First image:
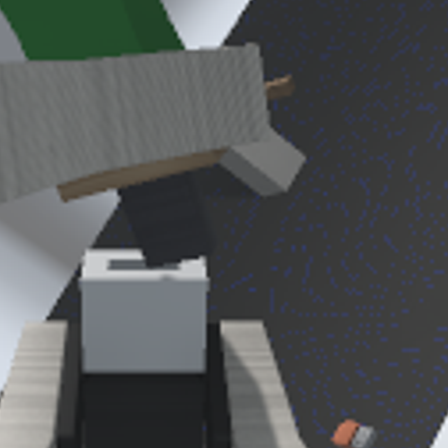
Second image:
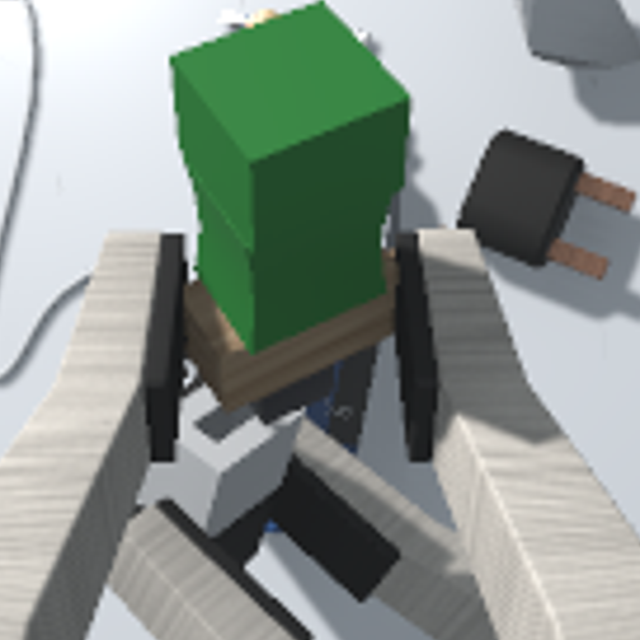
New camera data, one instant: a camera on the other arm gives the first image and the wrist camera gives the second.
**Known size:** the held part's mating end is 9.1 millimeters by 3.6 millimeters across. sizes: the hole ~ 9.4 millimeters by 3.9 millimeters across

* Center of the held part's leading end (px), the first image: [184, 256]
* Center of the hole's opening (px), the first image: [144, 264]
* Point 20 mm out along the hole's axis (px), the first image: [144, 114]
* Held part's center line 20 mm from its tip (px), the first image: [126, 109]
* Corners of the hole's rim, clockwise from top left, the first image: [108, 259], [179, 259], [180, 269], [107, 269]
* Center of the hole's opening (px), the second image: [230, 415]
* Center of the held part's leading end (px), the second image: [290, 400]
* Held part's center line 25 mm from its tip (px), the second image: [289, 266]
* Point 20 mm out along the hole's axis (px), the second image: [268, 280]
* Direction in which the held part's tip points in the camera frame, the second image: [0.01, 0.60, 0.80]
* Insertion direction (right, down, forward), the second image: [-0.23, 0.77, 0.59]
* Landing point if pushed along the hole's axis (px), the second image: [285, 416]
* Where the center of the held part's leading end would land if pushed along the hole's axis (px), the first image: [183, 276]

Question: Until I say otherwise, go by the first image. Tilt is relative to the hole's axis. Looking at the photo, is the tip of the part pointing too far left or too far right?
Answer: It's pointing too far right.

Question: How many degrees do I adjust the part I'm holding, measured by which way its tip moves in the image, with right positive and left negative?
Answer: -21°

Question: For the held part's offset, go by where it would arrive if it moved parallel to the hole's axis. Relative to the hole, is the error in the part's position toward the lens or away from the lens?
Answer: Toward the lens

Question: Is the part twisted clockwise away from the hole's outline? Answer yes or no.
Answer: Yes

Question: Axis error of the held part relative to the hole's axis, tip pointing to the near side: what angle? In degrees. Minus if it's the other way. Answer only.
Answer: 0

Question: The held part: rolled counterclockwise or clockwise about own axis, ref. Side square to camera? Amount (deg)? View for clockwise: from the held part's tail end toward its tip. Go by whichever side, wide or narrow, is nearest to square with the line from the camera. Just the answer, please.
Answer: Clockwise, 26°

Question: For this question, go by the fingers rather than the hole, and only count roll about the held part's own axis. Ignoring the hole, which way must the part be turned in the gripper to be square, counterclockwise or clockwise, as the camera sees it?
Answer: It must be turned clockwise in the gripper.

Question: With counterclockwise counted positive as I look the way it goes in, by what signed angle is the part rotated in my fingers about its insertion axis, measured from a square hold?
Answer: 29°

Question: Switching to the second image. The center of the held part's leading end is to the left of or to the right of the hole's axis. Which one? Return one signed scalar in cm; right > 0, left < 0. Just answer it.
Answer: 0.61

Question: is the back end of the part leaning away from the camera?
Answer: no

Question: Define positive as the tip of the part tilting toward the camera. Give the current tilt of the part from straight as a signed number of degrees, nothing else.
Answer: -18
